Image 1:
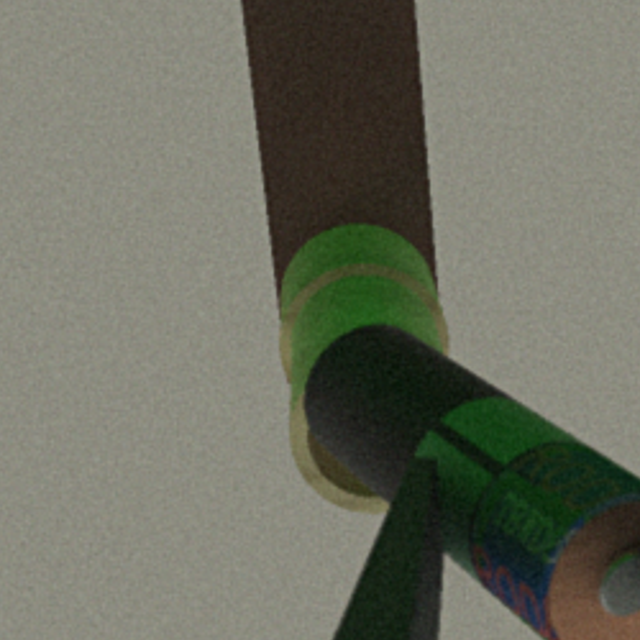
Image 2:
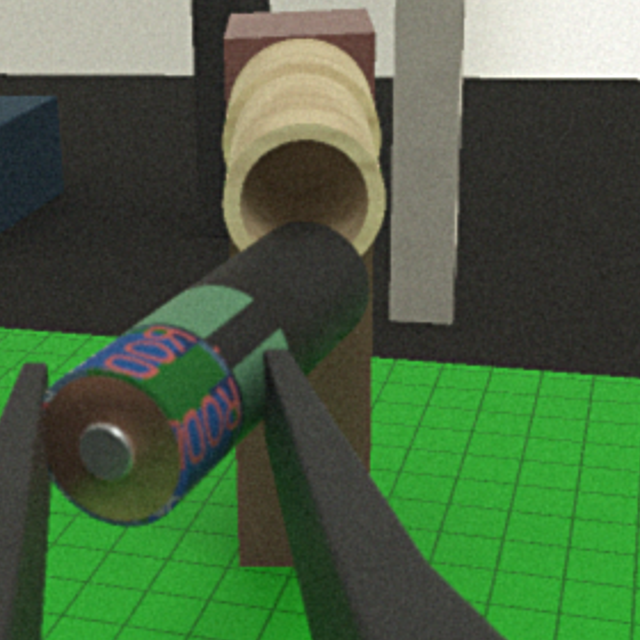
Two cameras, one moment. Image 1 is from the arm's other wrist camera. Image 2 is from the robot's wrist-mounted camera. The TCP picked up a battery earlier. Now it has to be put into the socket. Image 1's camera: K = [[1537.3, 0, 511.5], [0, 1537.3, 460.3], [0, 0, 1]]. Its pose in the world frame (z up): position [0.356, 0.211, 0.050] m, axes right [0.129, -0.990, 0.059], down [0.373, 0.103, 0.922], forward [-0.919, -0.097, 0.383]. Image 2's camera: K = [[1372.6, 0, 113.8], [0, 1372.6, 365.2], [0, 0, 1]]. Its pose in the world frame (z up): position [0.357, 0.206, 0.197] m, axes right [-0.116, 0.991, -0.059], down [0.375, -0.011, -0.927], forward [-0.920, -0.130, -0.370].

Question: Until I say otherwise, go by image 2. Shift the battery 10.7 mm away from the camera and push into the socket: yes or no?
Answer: No. That move goes the wrong way. Swing the battery's back end 21° right, pivoting on its leading end. Move the battery 10.7 mm towards the camera. Then guide it straight in.
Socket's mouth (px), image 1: (377, 434)
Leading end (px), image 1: (370, 392)
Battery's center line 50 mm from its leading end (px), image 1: (535, 516)
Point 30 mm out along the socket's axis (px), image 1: (387, 513)
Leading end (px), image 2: (308, 283)
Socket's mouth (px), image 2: (303, 202)
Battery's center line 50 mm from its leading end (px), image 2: (178, 391)
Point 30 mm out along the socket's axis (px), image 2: (305, 257)
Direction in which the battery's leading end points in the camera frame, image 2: [0.46, -0.34, 0.82]
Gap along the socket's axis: 10.3 mm
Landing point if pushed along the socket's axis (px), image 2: (307, 263)
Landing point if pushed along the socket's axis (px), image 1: (367, 370)
